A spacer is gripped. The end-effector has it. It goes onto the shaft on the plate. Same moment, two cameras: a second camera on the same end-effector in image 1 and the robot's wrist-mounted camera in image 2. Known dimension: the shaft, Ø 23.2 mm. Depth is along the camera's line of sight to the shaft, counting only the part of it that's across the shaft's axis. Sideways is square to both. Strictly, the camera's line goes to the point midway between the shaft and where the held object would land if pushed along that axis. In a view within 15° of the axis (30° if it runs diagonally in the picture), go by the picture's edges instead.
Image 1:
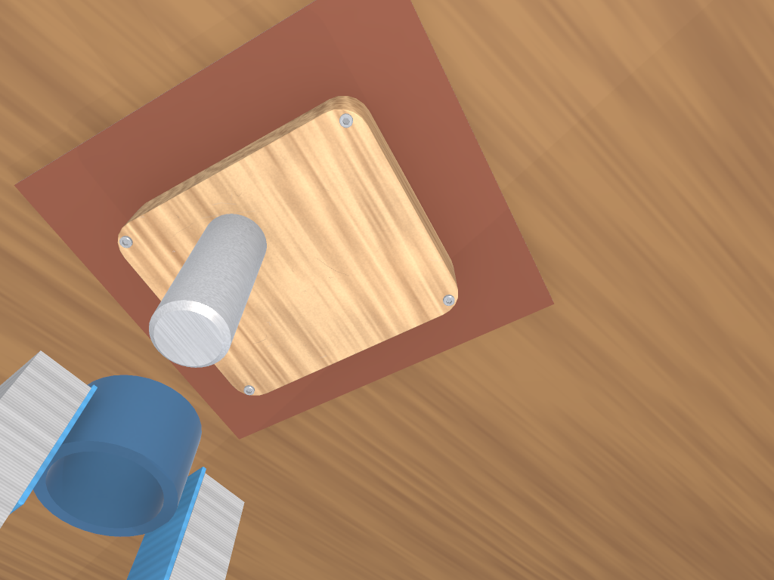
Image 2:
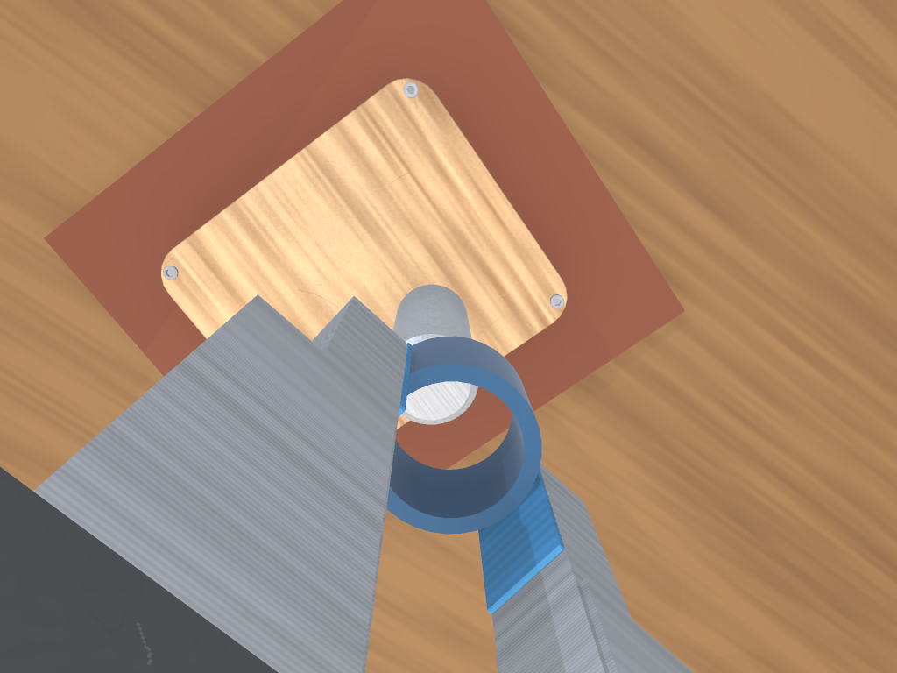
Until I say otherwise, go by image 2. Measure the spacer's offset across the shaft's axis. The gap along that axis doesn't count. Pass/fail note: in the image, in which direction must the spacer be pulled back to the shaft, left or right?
Left
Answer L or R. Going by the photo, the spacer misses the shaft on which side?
R
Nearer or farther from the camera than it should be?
nearer
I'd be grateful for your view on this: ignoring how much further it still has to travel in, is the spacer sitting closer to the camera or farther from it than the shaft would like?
closer
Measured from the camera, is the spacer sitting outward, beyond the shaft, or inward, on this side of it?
Inward
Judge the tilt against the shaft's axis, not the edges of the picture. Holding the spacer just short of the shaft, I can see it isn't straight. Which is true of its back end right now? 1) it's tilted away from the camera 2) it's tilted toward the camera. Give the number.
2
